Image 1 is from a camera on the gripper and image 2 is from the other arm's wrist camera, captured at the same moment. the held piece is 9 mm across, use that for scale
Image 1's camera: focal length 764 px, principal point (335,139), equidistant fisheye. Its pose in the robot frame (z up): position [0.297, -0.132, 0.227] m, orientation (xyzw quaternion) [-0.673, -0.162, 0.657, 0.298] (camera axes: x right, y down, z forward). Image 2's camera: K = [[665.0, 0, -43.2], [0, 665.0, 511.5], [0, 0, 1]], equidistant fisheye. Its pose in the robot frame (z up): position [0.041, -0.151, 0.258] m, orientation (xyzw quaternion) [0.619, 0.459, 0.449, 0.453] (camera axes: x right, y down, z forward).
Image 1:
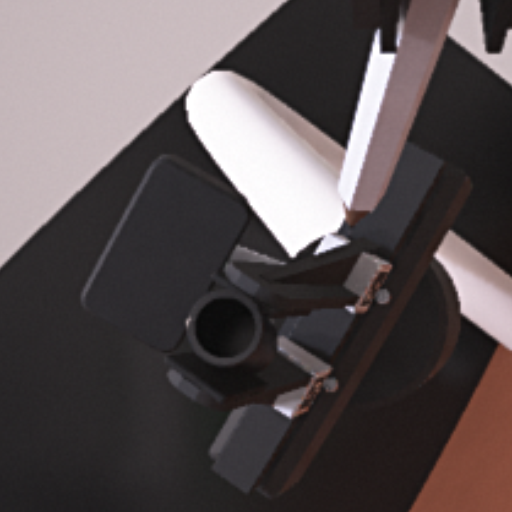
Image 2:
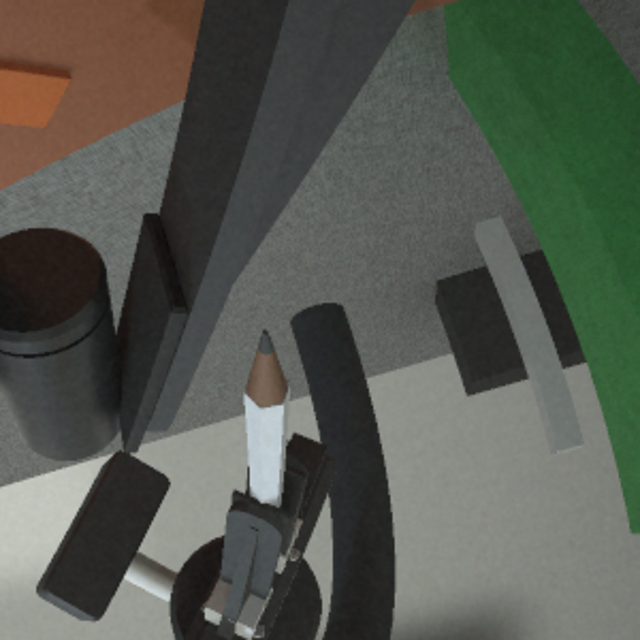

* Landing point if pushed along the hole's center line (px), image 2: (266,328)

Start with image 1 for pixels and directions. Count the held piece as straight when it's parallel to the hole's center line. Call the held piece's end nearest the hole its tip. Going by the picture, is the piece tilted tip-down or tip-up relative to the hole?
tip-down

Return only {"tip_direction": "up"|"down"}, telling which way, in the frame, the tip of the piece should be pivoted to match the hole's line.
{"tip_direction": "up"}
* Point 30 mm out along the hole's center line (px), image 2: (89,487)
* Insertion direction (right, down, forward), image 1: [0.03, 0.36, 0.93]
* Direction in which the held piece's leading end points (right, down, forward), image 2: [-0.42, -0.27, -0.86]
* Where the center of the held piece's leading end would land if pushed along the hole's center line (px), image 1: (349,228)

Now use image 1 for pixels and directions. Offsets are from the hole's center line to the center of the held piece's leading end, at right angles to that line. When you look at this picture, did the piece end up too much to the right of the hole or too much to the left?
right

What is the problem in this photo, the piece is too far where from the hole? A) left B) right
B
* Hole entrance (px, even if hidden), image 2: (69,411)
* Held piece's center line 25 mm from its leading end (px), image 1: (364,180)
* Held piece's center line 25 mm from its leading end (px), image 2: (267,400)
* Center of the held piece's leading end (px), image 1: (349,227)
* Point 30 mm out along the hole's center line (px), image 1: (195,306)
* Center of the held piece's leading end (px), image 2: (265,332)

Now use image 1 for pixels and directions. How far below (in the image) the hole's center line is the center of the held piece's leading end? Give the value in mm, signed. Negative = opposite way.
-22
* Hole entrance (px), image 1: (224,327)

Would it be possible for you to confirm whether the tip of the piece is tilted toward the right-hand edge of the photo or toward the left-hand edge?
It is tilted toward the left-hand edge.

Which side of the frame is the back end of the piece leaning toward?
Right

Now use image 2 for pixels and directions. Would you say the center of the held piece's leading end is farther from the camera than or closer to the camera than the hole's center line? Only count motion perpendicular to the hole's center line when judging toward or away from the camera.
Farther

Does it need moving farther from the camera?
No.
